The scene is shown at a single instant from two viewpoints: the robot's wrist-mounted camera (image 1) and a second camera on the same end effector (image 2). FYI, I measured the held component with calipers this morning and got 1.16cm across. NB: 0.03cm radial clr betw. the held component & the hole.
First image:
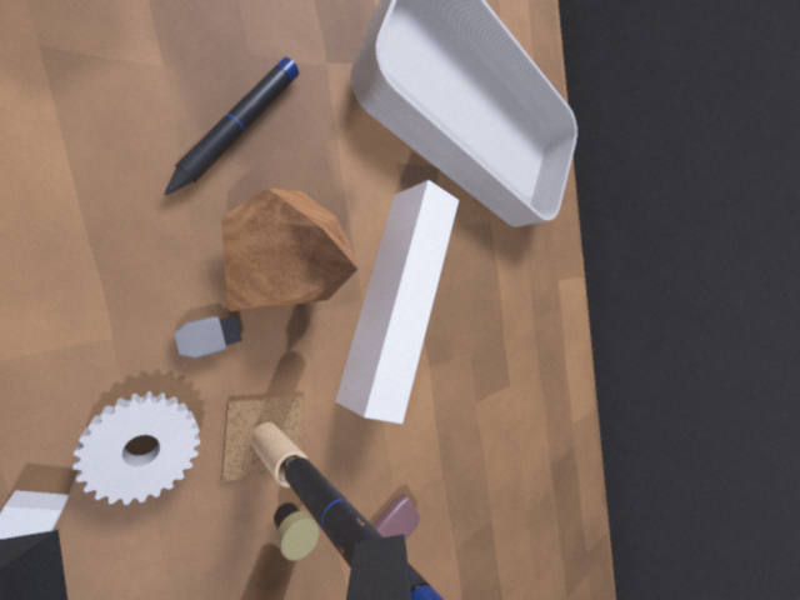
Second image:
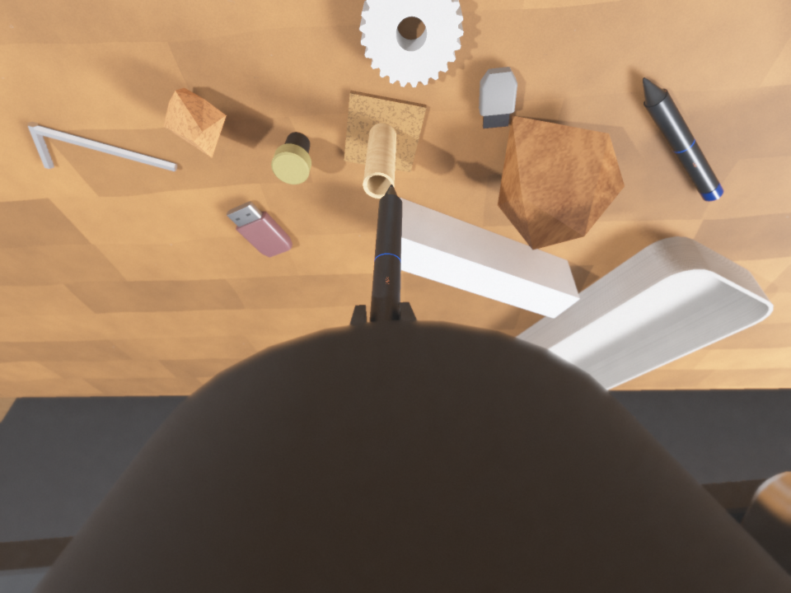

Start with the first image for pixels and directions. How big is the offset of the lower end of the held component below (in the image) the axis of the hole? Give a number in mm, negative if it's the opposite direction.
-7
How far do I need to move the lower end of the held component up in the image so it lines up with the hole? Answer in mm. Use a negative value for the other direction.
-7
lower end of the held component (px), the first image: (287, 458)
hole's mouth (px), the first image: (292, 468)
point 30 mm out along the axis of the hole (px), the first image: (316, 498)
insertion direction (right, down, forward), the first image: [-0.56, 0.00, 0.83]
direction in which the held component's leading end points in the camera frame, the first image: [-0.56, 0.00, 0.83]
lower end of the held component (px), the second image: (391, 185)
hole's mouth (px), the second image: (378, 185)
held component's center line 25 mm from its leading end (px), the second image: (389, 217)
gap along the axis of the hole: 2 mm
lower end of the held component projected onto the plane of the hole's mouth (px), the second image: (391, 182)
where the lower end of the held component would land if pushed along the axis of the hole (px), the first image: (285, 456)
